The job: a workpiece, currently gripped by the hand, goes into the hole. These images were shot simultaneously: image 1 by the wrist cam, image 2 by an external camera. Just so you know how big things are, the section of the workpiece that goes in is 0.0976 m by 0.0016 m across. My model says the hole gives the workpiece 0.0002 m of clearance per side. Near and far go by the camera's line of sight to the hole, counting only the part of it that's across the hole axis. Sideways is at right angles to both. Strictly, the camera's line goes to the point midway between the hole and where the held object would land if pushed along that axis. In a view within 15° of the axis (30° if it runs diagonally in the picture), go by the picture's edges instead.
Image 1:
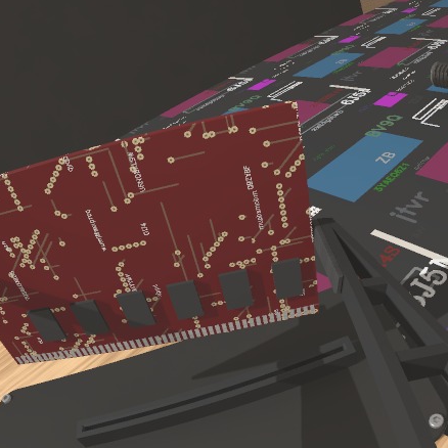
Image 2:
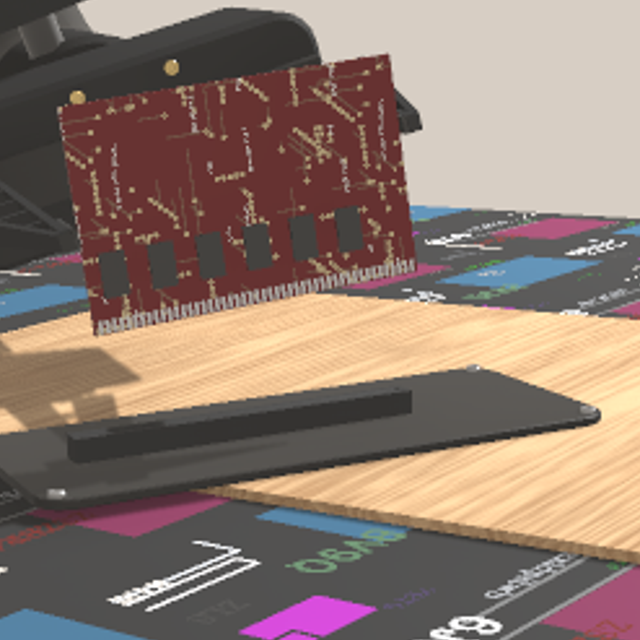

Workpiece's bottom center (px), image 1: [157, 343]
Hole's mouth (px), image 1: [208, 394]
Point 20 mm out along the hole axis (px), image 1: [189, 360]
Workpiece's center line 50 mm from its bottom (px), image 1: [97, 205]
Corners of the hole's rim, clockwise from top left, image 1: [88, 424], [336, 346], [338, 350], [88, 429]
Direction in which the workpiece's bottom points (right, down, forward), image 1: [0.23, 0.80, 0.55]
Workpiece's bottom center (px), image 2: [260, 303]
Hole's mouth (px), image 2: [244, 411]
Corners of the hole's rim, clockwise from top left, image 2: [87, 433], [388, 389], [391, 390], [90, 434]
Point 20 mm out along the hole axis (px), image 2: [241, 343]
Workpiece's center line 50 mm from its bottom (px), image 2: [235, 129]
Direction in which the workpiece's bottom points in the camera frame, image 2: [0.14, 0.97, 0.18]
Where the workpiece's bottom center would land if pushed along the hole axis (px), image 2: [265, 408]
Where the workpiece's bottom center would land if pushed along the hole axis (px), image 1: [192, 397]
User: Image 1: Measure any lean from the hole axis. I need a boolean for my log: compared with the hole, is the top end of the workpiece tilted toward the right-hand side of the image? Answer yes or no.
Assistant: yes
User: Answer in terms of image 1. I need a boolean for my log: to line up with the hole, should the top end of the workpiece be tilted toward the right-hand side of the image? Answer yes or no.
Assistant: no
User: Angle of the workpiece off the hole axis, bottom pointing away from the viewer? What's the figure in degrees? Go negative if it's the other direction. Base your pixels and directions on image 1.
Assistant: 3
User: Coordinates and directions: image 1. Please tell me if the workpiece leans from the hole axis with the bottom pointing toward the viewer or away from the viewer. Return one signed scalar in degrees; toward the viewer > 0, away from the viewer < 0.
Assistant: -3
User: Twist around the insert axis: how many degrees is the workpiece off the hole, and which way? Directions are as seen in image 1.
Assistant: 6°, clockwise
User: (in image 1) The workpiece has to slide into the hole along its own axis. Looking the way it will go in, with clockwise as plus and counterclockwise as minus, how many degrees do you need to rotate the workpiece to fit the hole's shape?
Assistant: -6°
